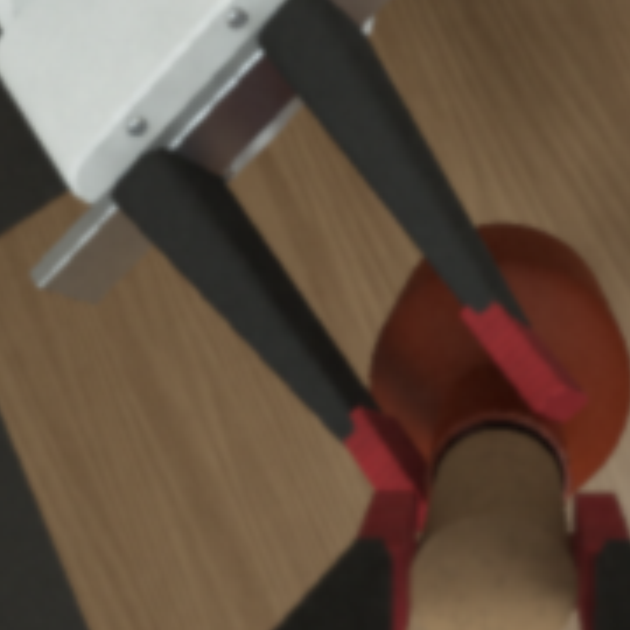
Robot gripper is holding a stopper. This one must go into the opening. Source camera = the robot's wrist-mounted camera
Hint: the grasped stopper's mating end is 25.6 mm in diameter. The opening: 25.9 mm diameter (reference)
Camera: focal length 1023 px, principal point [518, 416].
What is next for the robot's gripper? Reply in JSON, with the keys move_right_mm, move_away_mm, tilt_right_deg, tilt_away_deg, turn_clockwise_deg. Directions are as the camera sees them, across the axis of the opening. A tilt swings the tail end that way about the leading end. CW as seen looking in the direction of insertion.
{"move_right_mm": 0.0, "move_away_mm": -0.1, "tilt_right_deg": 1, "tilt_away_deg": -5, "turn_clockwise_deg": 0}
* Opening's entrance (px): [498, 482]
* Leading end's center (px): [498, 487]
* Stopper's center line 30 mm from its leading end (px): [494, 569]
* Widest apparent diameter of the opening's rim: 133 px
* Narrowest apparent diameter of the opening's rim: 123 px
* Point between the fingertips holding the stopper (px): [494, 536]
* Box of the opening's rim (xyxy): [432, 419, 565, 543]
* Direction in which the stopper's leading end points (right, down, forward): [0.00, -0.39, 0.92]
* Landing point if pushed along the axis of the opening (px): [498, 483]
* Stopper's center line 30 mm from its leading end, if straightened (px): [496, 555]
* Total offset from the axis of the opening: 0.01 cm
